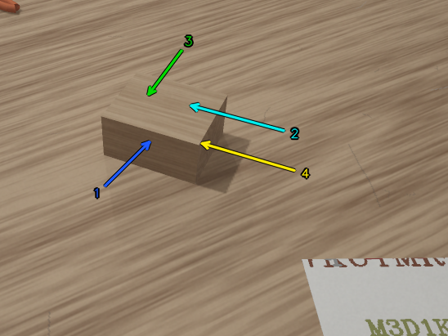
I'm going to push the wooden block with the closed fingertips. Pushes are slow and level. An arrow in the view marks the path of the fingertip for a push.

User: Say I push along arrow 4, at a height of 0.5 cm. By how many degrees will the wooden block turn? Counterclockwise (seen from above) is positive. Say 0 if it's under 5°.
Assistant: 0
